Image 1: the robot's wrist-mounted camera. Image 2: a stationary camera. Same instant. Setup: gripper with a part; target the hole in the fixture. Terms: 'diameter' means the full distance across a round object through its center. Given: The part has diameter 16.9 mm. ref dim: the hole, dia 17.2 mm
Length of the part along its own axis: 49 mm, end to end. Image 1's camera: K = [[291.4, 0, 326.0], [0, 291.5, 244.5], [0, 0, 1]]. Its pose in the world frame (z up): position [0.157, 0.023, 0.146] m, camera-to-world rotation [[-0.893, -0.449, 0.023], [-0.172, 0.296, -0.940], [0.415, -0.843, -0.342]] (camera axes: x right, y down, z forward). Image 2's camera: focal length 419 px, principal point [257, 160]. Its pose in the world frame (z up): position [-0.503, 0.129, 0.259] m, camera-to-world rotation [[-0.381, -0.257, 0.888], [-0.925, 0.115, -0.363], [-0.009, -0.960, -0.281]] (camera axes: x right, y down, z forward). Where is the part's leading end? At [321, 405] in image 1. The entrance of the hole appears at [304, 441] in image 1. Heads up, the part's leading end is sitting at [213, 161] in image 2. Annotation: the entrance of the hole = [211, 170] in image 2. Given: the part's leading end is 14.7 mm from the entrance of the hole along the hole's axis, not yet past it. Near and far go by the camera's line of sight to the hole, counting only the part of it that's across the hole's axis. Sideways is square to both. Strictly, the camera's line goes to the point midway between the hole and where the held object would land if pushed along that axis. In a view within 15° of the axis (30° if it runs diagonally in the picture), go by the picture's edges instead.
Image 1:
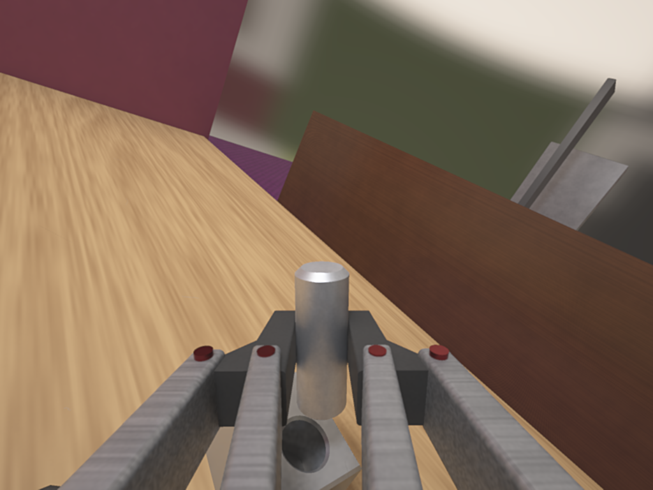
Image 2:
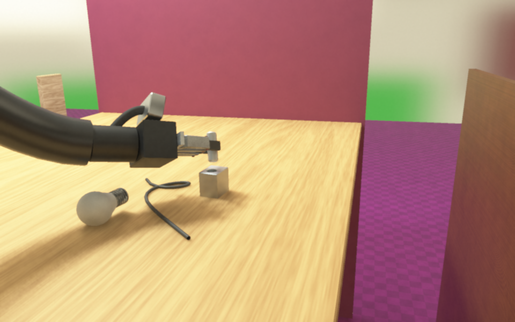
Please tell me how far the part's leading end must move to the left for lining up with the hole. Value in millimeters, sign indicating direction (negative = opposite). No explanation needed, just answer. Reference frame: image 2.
3.1

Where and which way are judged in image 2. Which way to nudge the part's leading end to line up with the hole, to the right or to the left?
Left

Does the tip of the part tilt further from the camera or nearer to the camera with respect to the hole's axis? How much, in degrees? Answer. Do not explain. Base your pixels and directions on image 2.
26° nearer

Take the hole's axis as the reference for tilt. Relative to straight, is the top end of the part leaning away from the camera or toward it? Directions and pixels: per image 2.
It leans 26 degrees away from the camera.

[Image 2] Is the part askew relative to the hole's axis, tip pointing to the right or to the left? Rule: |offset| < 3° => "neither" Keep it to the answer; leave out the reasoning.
neither

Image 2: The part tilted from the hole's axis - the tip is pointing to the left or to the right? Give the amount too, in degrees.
1° right

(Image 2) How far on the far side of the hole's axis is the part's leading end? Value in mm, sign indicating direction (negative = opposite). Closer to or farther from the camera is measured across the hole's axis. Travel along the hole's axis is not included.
1.7

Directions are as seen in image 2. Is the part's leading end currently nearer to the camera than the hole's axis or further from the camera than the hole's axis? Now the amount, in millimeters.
1.7 mm further
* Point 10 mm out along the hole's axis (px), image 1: [316, 423]
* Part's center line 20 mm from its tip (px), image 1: [321, 352]
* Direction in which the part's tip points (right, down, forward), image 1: [0.00, 0.98, 0.21]
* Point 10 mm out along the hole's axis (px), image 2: [211, 164]
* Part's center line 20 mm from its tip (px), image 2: [212, 149]
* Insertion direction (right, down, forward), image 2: [0.01, 0.96, 0.28]
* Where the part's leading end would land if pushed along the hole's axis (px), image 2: [213, 170]
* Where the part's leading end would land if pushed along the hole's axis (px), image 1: [305, 431]

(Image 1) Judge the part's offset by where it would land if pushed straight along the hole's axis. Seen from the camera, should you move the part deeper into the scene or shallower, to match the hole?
Shallower

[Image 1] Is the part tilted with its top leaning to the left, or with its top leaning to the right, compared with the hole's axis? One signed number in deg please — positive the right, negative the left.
-26
